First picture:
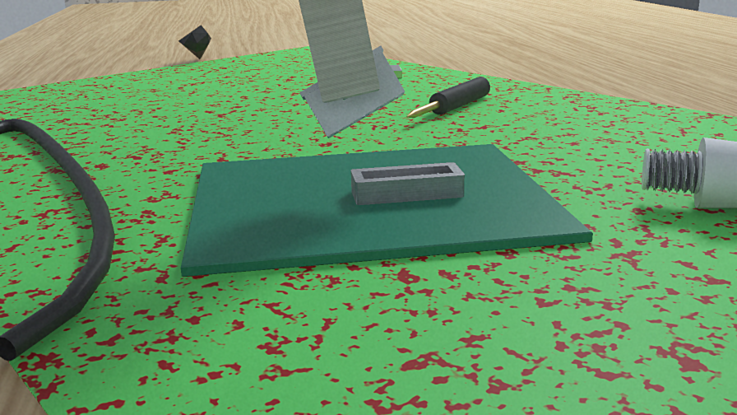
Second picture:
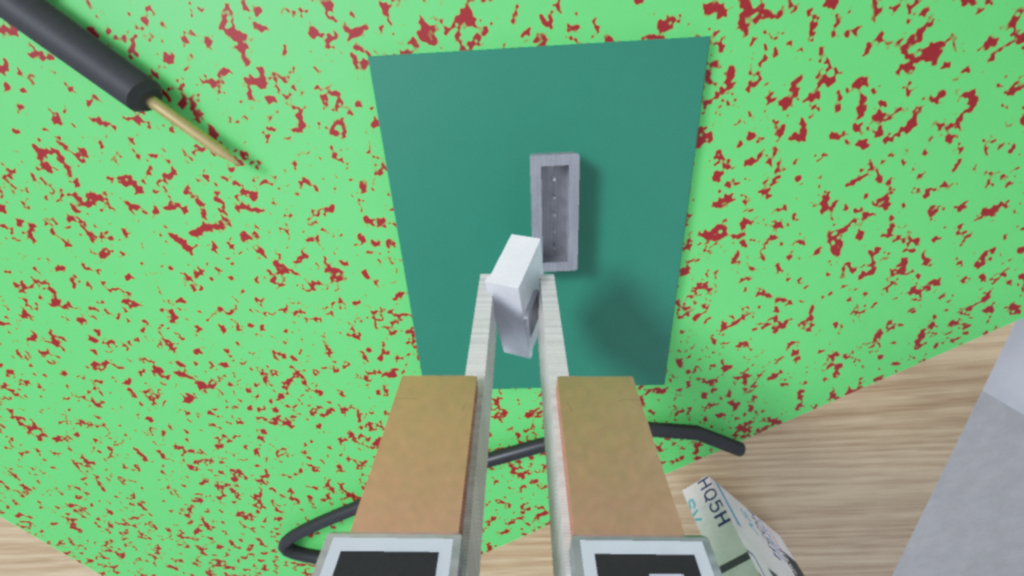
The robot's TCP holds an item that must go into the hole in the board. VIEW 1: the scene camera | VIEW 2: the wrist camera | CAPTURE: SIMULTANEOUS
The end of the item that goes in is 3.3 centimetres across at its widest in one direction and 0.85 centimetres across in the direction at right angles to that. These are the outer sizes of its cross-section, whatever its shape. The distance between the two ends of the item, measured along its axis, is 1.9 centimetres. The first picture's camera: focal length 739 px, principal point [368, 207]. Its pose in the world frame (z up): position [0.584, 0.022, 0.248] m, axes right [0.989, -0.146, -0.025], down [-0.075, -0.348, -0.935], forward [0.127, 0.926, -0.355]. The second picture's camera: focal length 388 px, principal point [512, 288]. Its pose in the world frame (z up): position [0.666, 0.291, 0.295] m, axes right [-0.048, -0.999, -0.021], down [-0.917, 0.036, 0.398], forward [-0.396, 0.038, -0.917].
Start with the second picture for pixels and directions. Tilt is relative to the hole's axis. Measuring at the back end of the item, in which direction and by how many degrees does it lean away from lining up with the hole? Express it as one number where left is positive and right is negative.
+24°

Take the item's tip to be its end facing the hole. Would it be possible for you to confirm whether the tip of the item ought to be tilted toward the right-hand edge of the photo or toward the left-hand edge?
It ought to be tilted toward the left-hand edge.

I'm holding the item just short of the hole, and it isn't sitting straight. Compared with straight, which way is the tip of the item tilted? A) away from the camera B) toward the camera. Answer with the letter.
B

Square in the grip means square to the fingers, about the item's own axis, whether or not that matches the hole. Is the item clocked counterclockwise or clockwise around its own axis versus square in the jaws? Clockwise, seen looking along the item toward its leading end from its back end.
Counterclockwise

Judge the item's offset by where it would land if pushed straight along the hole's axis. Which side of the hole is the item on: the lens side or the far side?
the far side

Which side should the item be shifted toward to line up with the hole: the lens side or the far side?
the lens side
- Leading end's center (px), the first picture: [366, 115]
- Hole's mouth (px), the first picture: [406, 172]
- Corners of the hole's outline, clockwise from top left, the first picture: [360, 171], [447, 165], [453, 172], [364, 179]
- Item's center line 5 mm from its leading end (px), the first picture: [359, 104]
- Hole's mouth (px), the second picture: [555, 216]
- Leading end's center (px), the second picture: [531, 275]
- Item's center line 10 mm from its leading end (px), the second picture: [520, 299]
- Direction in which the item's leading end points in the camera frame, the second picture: [0.34, -0.74, 0.57]
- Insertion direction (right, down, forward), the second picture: [0.02, -0.40, 0.92]
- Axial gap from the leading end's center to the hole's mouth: 20.2 mm
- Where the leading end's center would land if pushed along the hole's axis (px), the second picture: [530, 254]
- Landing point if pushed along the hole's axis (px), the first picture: [367, 167]
